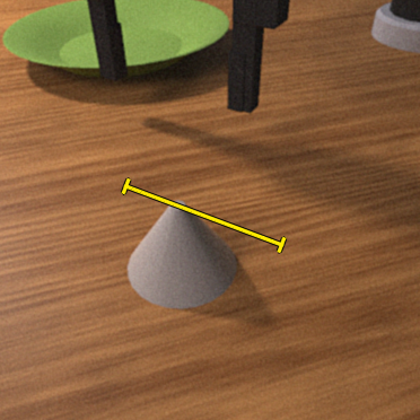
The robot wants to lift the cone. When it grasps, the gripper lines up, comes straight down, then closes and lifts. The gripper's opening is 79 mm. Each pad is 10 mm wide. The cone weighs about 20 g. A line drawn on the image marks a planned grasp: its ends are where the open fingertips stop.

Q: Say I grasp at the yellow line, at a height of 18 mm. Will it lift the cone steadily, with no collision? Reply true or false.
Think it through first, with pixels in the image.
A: Open fingertips: [126, 186] and [281, 244]
Way in: clear.
The fingers overlap it by 4 mm from their tips.
They only catch its edge, so the first finger pushes it aside.
Answer: false
